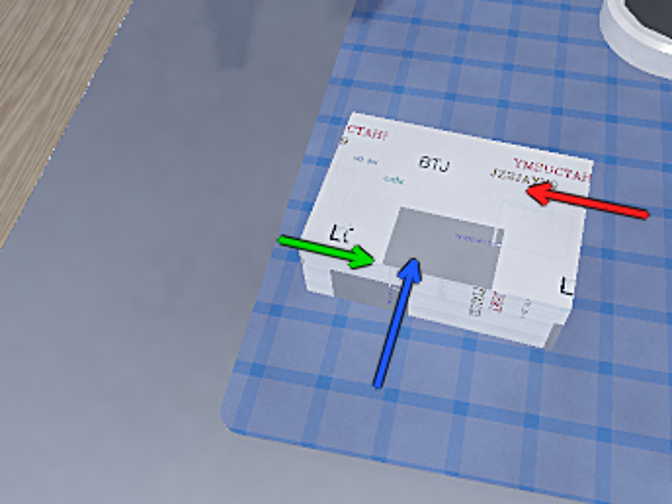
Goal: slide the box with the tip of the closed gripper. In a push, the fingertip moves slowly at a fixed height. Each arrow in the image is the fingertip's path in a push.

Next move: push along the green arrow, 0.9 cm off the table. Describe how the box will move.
It slides, and turns counterclockwise by about 10° (seen from above).
